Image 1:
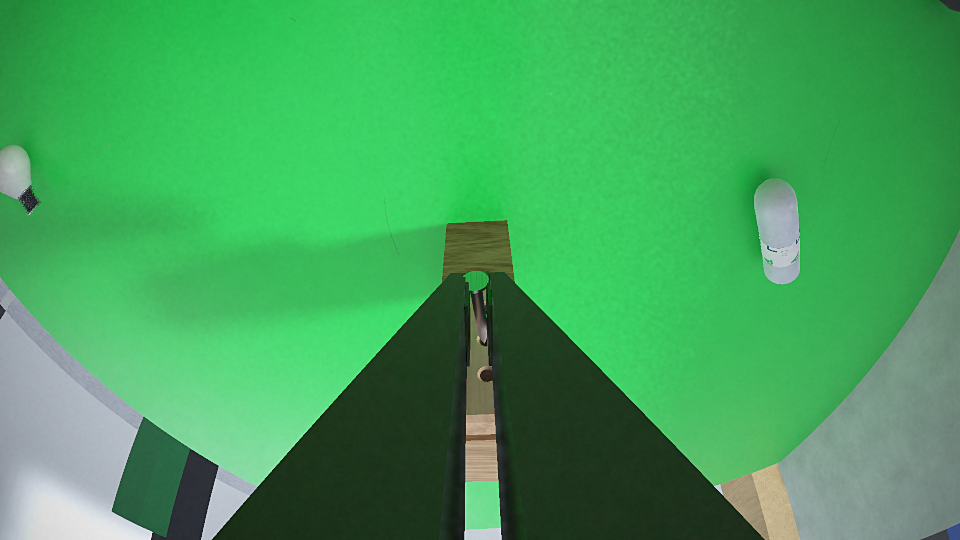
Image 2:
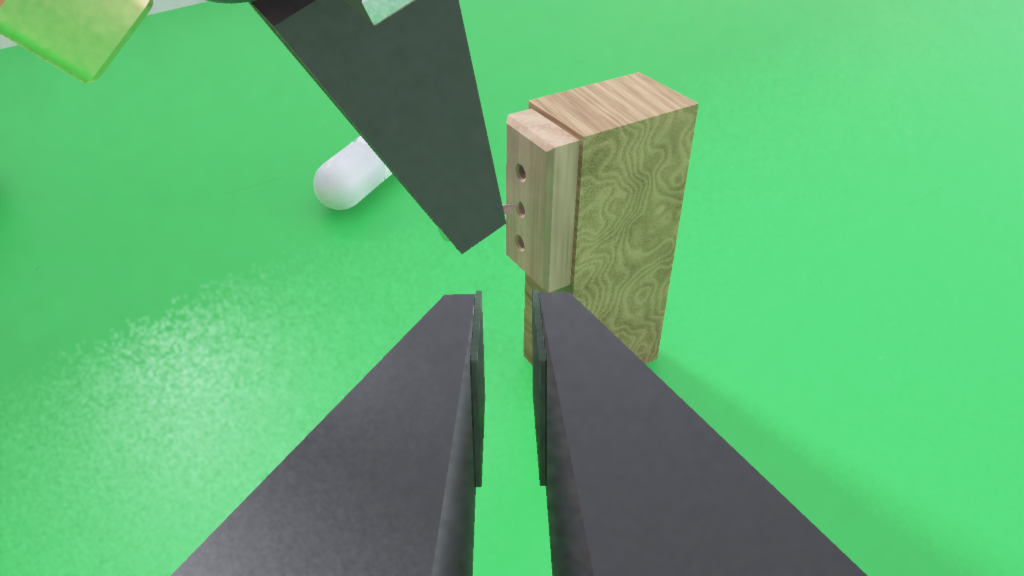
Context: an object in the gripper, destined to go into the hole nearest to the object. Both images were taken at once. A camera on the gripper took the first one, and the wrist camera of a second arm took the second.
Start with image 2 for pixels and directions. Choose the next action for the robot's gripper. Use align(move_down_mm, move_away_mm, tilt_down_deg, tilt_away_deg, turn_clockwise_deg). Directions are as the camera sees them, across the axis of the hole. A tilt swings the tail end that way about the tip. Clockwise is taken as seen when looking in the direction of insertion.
align(1.6, 1.9, -1, 3, 0)
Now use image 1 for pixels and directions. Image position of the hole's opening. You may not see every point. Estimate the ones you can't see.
(486, 339)
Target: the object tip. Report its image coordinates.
(484, 342)
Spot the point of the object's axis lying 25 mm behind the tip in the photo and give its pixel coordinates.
(476, 291)
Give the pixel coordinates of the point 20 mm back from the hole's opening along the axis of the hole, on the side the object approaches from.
(483, 298)
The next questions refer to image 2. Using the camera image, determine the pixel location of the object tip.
(518, 204)
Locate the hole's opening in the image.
(520, 208)
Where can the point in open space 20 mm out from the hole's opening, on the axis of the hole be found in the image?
(469, 225)
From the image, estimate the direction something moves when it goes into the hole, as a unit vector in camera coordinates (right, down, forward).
[0.85, -0.32, 0.42]
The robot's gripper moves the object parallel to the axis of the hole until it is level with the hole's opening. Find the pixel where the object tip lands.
(521, 203)
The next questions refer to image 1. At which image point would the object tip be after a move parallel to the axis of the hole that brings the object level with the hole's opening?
(484, 344)
